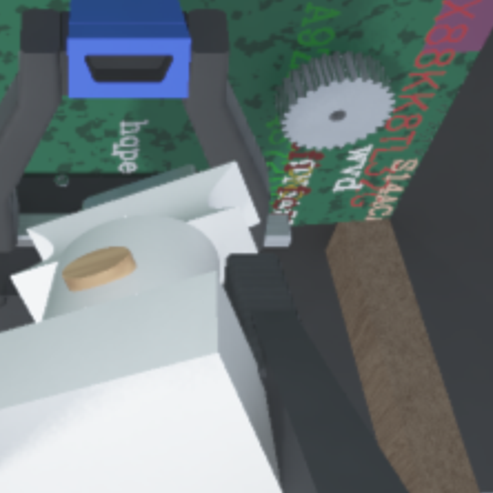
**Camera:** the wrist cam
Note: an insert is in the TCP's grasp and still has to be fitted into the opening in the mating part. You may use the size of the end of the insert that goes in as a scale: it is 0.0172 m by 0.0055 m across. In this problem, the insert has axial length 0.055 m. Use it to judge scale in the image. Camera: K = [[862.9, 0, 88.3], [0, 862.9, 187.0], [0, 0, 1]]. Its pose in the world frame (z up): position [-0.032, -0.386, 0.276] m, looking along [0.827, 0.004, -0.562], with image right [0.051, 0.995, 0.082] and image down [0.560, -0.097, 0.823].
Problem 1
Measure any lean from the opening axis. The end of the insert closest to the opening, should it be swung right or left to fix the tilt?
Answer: It should be swung left.

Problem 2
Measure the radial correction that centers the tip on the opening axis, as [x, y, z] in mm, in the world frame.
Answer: [1.8, -0.1, 0.9]

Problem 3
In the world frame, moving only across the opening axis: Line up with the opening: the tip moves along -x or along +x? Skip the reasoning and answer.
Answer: +x

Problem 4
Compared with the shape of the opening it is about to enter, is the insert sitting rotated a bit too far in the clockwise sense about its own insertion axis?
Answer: No

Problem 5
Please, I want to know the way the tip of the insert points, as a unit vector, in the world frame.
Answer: [0.46, 0.16, -0.87]

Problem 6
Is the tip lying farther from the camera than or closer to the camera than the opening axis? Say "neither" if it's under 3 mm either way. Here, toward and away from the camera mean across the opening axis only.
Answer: neither
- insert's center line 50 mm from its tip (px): [112, 460]
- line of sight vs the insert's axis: 29.6 degrees
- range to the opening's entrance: 17.5 cm
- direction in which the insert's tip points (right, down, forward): [0.11, -0.48, 0.87]
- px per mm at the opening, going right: 5.0
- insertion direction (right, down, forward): [0.00, -0.48, 0.88]
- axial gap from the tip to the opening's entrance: 56 mm
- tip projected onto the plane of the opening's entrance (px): [128, 59]
